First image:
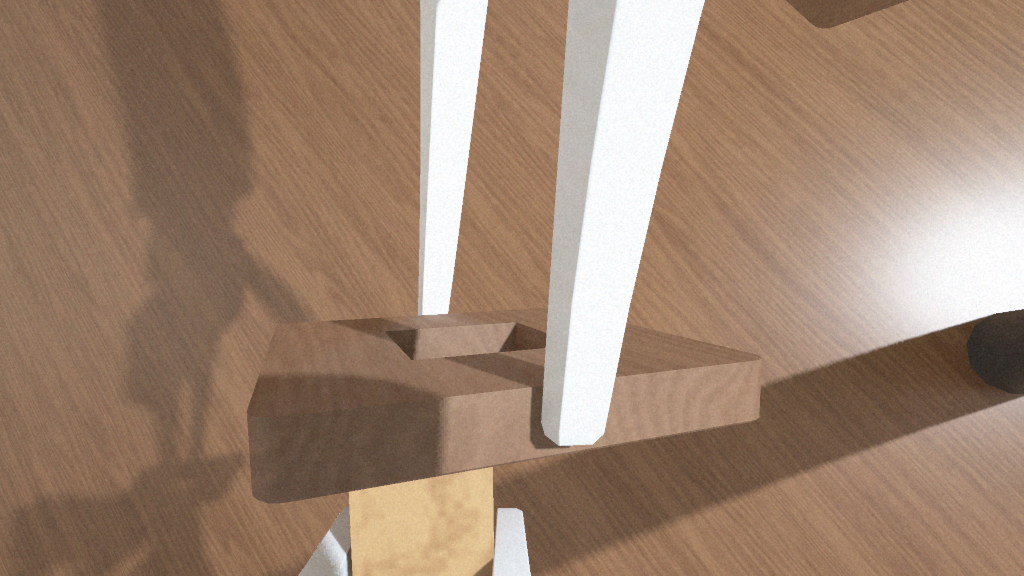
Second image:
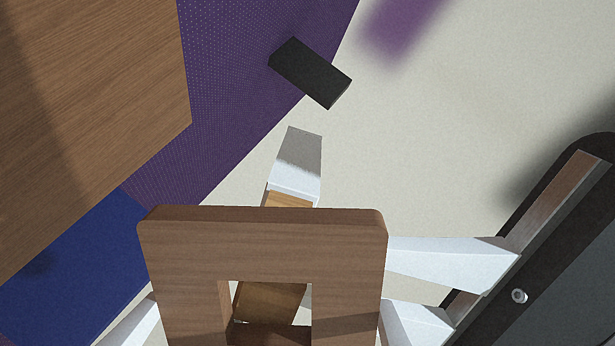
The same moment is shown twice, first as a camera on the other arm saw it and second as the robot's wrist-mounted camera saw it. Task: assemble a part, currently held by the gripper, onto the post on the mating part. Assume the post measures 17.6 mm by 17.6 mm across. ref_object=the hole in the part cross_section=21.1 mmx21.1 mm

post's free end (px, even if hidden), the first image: [426, 400]
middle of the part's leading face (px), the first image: [474, 386]
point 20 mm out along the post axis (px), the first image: [422, 255]
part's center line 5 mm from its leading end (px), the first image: [474, 351]
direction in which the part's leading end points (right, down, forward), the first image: [0.01, 0.99, 0.10]
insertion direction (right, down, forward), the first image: [0.01, 0.99, 0.10]
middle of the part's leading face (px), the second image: [271, 294]
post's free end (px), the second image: [265, 307]
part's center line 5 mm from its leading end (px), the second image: [267, 310]
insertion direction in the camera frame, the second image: [0.06, -0.42, 0.91]
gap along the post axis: 2 mm
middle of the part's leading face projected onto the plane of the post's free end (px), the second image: [272, 289]
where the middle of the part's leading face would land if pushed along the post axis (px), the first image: [475, 399]
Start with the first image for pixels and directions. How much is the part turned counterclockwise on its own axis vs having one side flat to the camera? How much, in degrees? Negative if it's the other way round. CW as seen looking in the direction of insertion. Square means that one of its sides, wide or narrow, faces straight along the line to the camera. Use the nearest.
17
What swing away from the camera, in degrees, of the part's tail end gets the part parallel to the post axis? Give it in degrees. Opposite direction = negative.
0
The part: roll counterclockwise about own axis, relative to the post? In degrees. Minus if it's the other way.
18
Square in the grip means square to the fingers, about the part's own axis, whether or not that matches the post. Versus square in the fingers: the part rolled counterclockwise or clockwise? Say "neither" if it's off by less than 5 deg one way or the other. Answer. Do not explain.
neither
